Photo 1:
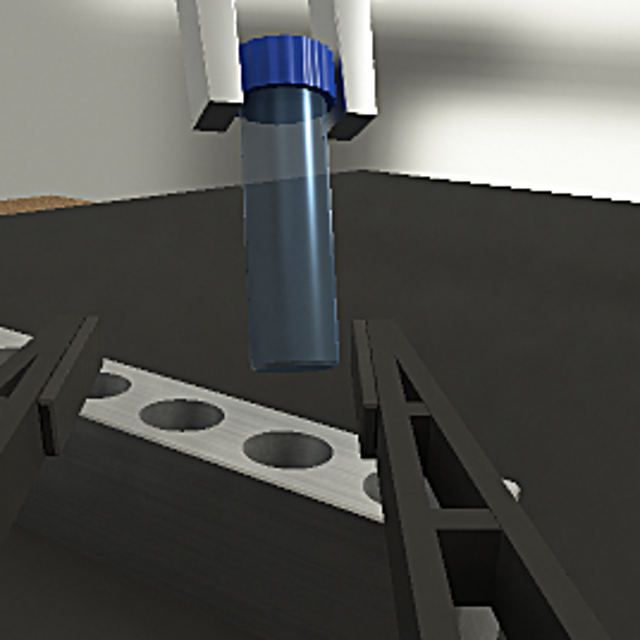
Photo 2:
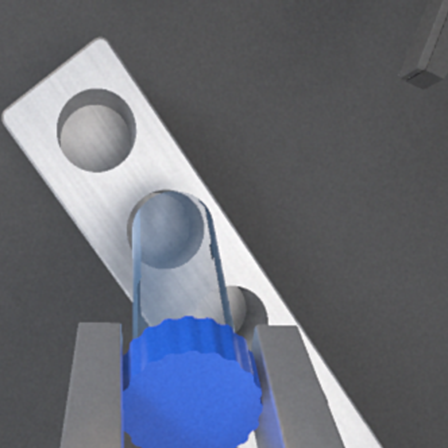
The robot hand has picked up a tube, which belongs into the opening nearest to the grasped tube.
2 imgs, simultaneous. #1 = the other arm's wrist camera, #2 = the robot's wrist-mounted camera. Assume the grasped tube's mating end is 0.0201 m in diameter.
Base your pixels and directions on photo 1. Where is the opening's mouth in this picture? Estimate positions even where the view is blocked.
[287, 449]
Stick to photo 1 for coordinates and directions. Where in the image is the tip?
[295, 369]
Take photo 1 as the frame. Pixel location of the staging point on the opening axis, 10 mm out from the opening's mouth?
[290, 409]
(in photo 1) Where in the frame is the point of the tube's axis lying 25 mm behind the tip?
[289, 260]
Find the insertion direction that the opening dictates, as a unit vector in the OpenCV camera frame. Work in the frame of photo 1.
[-0.07, 0.96, 0.28]
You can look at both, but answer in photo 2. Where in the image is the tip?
[172, 228]
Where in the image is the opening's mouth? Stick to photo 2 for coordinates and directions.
[165, 230]
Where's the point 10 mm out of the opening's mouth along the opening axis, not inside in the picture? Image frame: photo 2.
[169, 230]
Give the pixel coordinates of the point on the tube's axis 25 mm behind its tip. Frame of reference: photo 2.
[177, 277]
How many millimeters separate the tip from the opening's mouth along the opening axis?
19.9 mm
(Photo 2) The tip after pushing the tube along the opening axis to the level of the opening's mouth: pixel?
[165, 227]
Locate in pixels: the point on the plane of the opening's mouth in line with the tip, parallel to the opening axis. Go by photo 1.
[289, 450]
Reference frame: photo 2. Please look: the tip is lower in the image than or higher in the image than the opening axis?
Higher
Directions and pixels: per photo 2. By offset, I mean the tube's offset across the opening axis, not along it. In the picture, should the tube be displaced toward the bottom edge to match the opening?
Yes
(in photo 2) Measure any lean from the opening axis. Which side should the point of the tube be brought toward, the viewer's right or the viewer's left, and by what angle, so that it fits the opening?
The viewer's left, 3°
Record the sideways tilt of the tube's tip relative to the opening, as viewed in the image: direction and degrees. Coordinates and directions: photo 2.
Right, 3°
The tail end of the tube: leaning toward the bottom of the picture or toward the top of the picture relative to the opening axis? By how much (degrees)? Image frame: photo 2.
24° down
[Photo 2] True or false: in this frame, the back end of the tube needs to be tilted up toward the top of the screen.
True
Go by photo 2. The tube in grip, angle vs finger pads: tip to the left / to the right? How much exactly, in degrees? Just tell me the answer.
1° right
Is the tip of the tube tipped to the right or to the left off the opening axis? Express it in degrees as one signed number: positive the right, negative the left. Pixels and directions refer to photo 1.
7
